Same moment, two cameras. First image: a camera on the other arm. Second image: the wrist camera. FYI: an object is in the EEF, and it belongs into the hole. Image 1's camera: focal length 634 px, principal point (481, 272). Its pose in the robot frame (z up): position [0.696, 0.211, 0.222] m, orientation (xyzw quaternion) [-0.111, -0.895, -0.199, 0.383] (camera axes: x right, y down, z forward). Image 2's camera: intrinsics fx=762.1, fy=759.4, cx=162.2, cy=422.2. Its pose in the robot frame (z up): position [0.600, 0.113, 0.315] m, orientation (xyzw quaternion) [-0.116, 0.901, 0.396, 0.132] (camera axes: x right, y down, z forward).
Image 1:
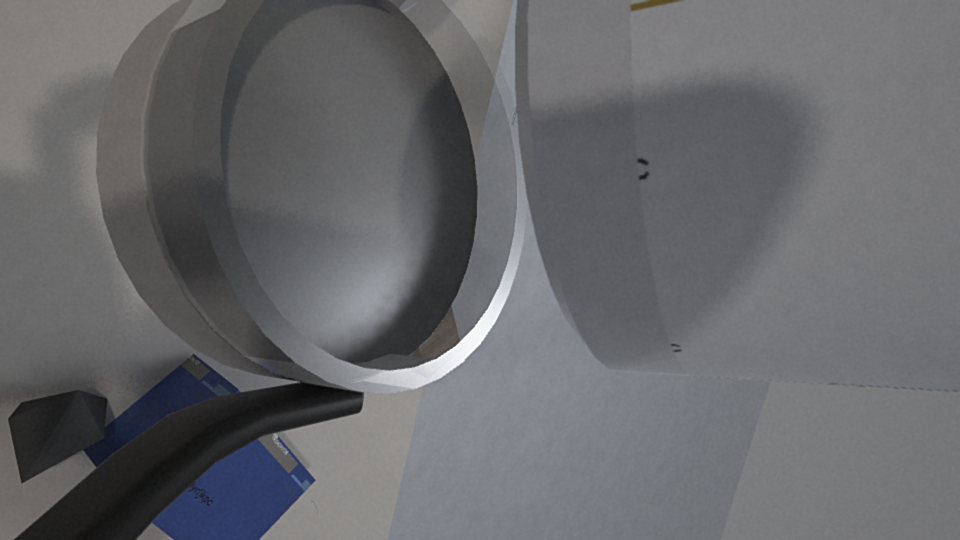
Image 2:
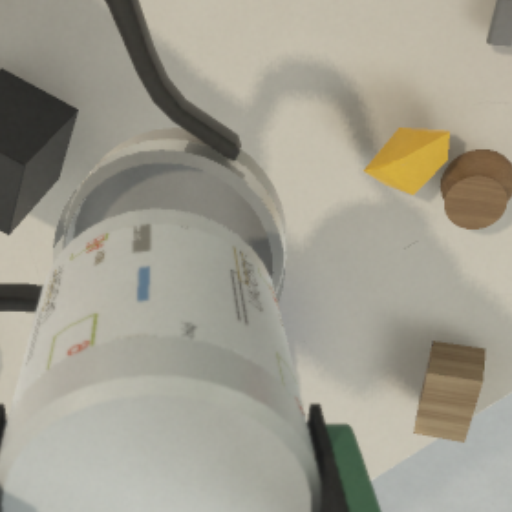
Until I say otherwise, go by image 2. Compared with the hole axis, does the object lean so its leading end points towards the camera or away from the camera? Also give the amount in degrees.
1.4° towards
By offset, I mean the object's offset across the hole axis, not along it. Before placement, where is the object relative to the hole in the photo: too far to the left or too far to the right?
It's too far to the right.
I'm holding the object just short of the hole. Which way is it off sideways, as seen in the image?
Right.
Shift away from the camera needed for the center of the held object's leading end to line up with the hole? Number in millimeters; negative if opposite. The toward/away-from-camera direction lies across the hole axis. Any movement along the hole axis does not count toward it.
1
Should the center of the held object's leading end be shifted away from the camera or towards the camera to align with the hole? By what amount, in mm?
1 mm away
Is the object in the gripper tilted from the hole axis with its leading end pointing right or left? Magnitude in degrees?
9.7° left
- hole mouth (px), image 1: (405, 171)
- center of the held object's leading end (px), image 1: (607, 129)
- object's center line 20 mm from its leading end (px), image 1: (803, 105)
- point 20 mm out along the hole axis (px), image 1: (522, 154)
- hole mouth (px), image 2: (166, 269)
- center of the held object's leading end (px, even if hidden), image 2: (158, 317)
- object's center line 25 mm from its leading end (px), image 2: (157, 379)
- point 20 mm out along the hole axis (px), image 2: (154, 301)
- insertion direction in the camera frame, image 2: [0.15, -0.55, 0.82]
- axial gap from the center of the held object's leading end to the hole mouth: 30 mm
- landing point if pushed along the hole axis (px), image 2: (176, 268)
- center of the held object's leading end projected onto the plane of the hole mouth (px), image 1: (414, 159)
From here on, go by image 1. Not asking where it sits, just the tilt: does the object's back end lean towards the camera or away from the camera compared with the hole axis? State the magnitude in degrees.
9.7° away
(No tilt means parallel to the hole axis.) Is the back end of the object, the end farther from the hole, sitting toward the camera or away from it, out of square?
Away from it
